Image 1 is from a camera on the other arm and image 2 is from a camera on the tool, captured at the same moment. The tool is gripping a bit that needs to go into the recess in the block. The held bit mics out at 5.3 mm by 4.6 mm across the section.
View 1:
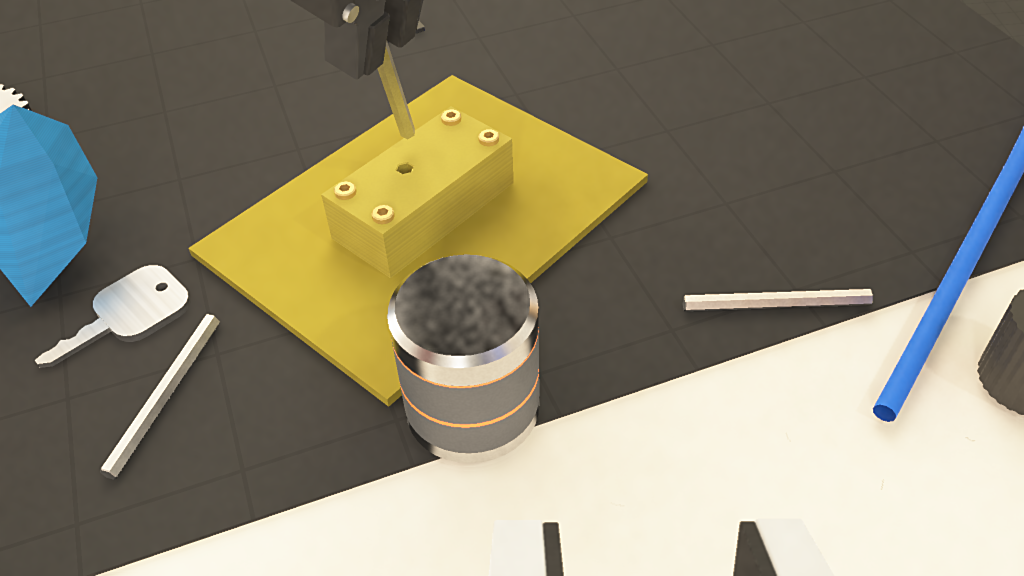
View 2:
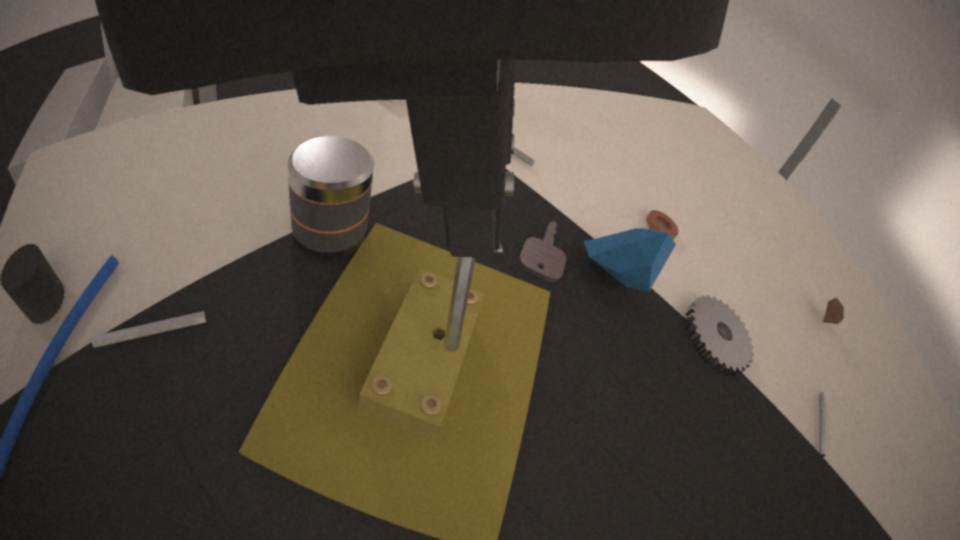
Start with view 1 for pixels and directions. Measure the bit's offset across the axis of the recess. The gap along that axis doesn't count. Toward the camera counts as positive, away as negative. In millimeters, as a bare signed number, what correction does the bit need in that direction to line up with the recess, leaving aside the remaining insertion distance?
9.4
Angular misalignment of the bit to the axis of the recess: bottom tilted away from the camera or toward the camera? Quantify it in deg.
away, 18 degrees
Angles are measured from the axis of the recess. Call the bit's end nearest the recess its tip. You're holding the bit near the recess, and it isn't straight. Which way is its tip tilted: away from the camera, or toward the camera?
away
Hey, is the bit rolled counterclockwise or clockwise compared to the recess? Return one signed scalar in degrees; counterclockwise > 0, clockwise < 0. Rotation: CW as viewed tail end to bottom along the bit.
10
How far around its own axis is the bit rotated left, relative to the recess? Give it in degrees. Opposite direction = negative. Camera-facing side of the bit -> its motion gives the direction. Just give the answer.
-10
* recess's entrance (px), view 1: (404, 167)
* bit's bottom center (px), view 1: (408, 133)
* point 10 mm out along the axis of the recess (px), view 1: (401, 143)
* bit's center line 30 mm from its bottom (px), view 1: (389, 77)
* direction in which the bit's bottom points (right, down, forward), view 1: [0.08, 0.40, 0.91]
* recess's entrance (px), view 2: (439, 333)
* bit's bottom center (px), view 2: (451, 347)
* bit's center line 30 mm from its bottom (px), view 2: (463, 274)
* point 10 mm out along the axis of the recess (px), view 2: (444, 319)
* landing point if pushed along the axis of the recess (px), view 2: (446, 356)
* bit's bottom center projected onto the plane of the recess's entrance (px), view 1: (410, 149)
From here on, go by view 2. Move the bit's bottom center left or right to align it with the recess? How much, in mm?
left, 5.9 mm
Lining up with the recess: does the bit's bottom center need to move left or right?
left
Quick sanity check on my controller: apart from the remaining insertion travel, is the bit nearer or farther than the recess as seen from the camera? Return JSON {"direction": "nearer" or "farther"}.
{"direction": "nearer"}
